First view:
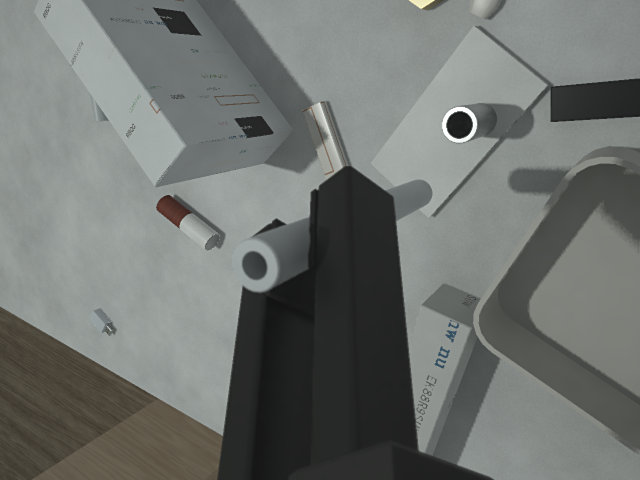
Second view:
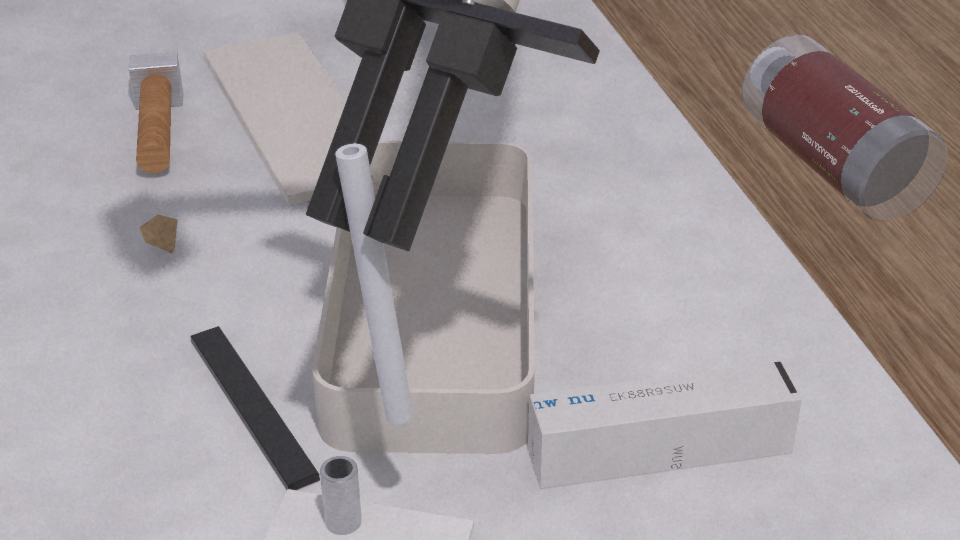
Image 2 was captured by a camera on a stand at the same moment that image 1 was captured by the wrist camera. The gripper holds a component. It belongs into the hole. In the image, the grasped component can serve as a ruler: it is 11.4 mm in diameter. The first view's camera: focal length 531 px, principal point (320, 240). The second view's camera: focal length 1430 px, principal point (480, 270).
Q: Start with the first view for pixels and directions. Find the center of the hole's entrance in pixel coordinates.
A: (459, 125)
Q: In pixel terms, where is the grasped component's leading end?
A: (418, 193)
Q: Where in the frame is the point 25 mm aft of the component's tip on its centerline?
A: (400, 201)
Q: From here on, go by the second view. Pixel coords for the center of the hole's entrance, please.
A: (338, 468)
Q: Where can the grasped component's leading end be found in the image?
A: (399, 415)
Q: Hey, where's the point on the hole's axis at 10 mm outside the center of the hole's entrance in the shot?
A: (337, 451)
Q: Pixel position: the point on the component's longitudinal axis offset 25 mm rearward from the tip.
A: (390, 366)
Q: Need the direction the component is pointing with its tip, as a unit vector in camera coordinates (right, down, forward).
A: [0.11, 0.83, 0.55]
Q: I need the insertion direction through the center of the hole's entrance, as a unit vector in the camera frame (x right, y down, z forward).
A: [0.00, 0.80, 0.61]
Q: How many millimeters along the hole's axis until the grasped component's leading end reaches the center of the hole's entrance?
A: 26.2 mm
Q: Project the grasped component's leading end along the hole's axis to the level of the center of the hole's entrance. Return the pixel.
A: (401, 461)
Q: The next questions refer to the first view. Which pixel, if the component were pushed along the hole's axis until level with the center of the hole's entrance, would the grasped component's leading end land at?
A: (440, 182)
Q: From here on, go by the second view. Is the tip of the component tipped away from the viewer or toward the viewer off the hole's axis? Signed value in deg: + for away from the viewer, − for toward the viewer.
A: -4
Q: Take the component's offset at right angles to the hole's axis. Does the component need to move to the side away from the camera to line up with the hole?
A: No
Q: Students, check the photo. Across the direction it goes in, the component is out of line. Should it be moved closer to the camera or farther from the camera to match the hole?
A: Closer
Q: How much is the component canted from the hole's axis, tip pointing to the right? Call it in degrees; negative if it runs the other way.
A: 6
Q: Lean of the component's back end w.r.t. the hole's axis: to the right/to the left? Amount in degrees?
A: left, 6 deg
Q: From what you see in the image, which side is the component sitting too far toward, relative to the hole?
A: The right
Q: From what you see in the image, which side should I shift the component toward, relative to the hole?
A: The left
